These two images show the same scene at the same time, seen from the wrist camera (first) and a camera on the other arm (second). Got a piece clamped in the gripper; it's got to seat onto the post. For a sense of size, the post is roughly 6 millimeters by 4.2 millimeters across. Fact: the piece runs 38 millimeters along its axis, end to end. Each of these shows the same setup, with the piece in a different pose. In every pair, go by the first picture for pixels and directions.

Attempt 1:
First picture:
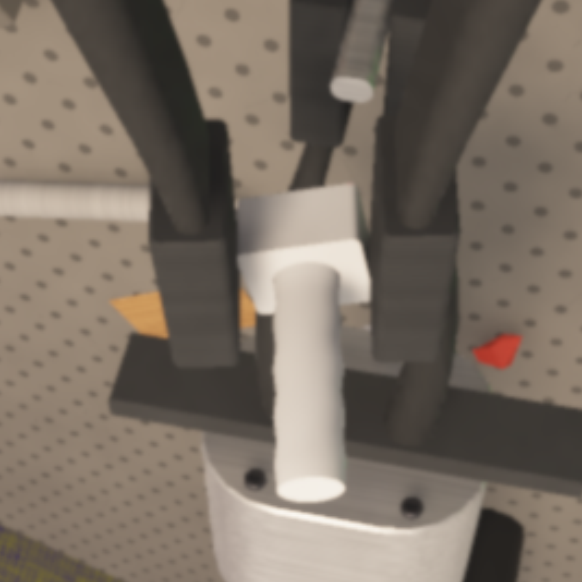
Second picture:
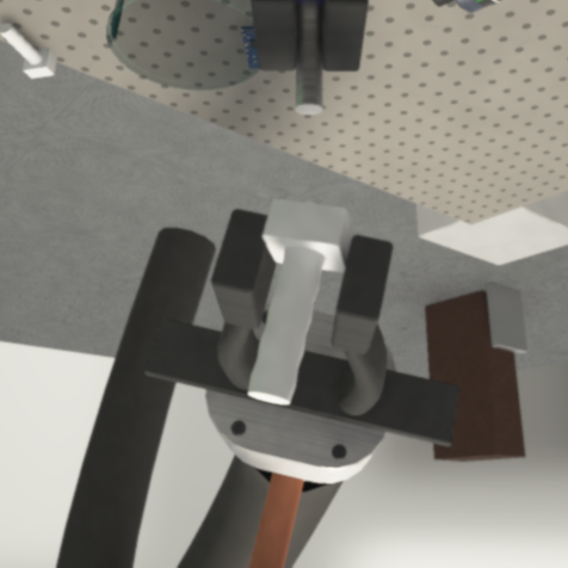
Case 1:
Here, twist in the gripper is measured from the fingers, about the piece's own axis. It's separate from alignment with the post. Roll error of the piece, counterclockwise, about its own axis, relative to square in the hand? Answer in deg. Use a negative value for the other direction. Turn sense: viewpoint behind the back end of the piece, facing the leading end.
10.3

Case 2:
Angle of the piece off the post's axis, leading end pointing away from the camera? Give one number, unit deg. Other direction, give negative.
-1.3

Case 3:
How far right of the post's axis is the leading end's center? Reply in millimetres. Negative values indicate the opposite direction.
-1.5

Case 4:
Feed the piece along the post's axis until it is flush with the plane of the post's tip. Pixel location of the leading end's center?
[342, 80]

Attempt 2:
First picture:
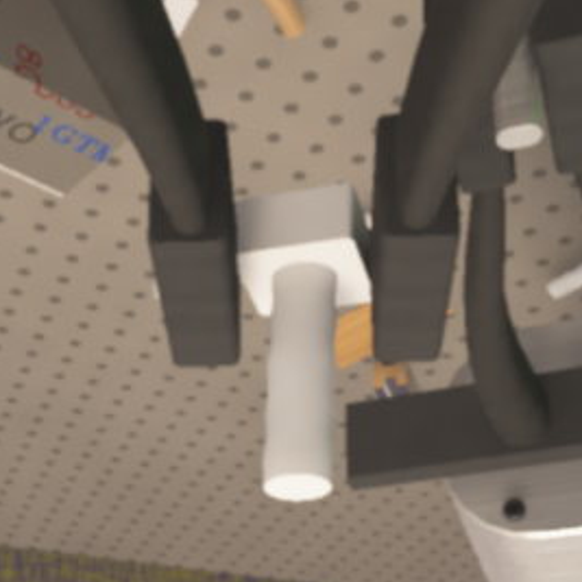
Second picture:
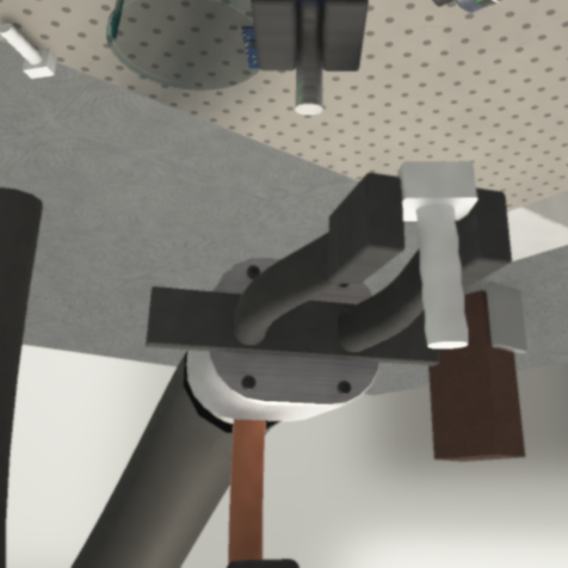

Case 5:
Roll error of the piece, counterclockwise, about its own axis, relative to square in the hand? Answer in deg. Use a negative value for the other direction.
14.5

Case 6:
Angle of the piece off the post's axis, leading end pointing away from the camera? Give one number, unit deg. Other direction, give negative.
1.1

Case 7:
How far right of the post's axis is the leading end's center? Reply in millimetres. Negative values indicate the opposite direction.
-28.1

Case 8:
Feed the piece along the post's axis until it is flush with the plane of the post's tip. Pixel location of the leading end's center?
[305, 147]
